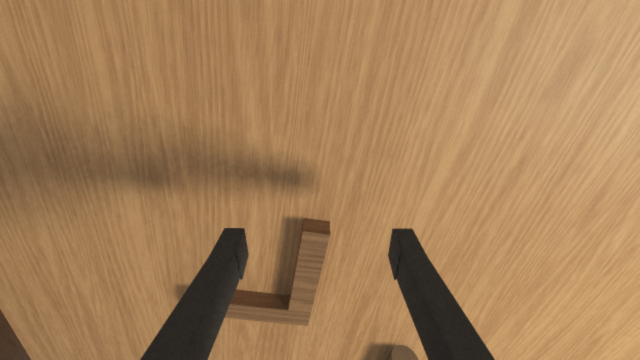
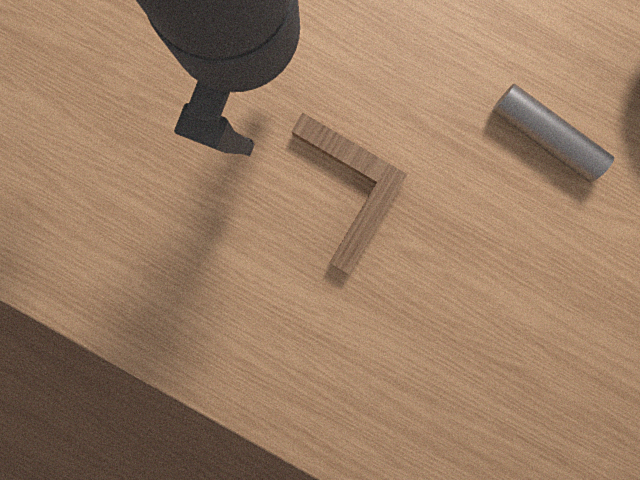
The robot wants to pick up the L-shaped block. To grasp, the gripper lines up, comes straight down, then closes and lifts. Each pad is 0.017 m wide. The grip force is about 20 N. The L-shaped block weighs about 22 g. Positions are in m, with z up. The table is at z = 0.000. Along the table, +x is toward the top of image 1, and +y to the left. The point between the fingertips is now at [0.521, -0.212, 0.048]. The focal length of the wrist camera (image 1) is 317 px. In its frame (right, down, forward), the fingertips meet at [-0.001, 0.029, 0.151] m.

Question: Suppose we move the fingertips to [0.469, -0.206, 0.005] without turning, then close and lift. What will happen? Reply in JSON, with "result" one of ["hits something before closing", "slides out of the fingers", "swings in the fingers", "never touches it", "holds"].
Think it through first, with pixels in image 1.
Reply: Open fingertips: [259, 255] and [360, 255]
Their height above the table: 0.005 m
Way in: clear.
The fingers overlap it by 0.008 m from their tips.
Width at the pads: 0.019 m
Once gripped, the pads press on it head-on.
Weight: about 22 g
Center of mass: [276, 289], 0.041 m horizontally from the middle of where it's gripped
The pads can hold that.
Answer: {"result": "holds"}
